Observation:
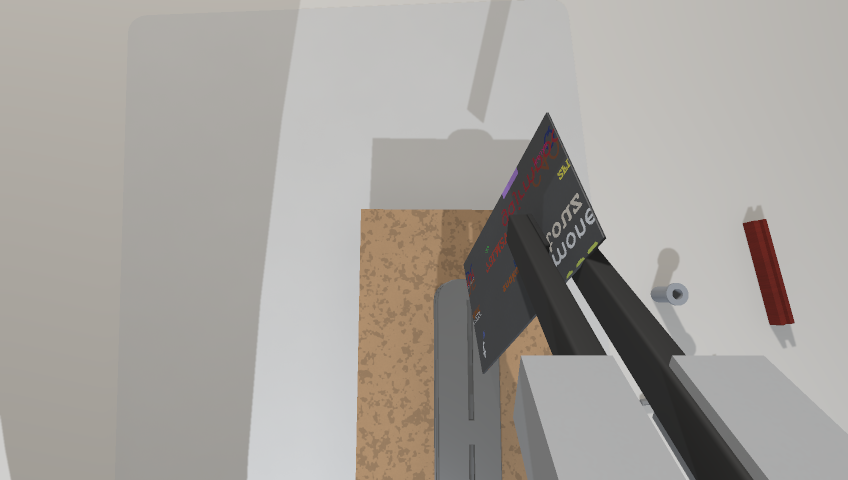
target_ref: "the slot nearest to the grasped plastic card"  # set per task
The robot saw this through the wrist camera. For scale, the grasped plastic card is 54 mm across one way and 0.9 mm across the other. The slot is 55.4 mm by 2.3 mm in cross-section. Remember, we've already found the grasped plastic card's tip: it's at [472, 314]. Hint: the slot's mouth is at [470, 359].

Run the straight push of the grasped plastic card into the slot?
Not yet. Swing the grasped plastic card's tail end 13° left and 32° down in the image, pivoting on its tip. Move the grasped plastic card 0.001 m right and 0.022 m down in the image. Then push it straight in.
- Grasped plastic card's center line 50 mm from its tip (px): [520, 243]
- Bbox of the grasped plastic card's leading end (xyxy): [463, 266, 483, 370]
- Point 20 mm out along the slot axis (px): [477, 365]
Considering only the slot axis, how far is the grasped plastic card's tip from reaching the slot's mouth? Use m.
Hard to tell from nearly end-on: probably 0.003 to 0.025 m. A side view would settle it.
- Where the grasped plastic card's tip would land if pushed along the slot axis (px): [467, 312]
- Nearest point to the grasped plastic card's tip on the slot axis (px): [476, 365]
